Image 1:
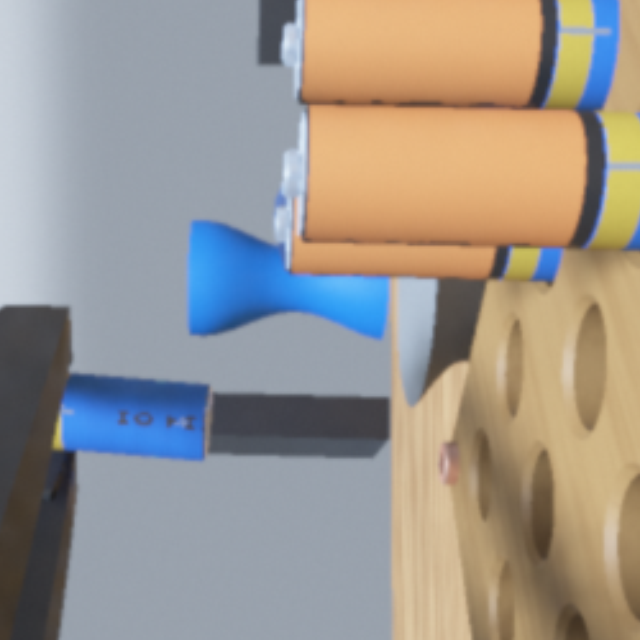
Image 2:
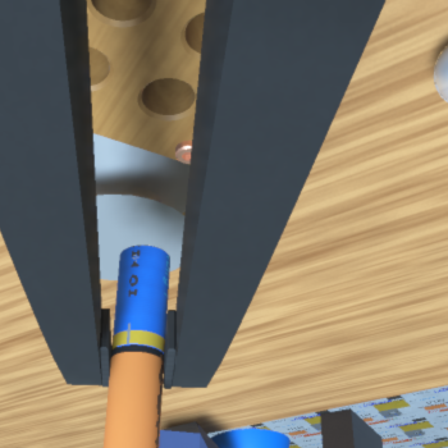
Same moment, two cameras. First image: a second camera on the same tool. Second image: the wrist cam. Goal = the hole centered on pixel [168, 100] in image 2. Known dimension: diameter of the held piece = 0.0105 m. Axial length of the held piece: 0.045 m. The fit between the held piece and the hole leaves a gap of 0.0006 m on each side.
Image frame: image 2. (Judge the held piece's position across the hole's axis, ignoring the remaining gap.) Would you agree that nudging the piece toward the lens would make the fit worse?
No
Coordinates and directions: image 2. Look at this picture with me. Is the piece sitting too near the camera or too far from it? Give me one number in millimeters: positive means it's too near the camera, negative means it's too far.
-5.9 mm
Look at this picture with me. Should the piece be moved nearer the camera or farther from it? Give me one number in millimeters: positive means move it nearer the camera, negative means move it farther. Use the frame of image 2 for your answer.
+5.9 mm
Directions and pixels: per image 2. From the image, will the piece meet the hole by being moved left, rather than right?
No
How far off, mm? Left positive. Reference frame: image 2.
4.4 mm
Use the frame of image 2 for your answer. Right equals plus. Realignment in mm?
4.4 mm
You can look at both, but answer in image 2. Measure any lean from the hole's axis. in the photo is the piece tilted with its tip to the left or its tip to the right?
right
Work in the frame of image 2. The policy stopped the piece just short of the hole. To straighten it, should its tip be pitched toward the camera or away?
Its tip should be pitched away from the camera.
